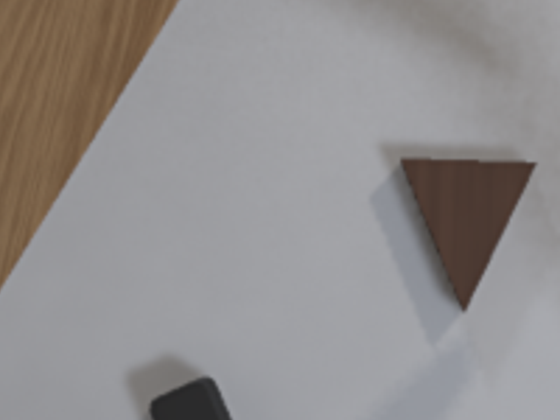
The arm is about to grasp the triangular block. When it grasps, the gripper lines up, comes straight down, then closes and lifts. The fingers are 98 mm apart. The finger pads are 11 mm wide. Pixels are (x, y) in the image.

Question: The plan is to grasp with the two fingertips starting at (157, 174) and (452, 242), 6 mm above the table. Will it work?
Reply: No
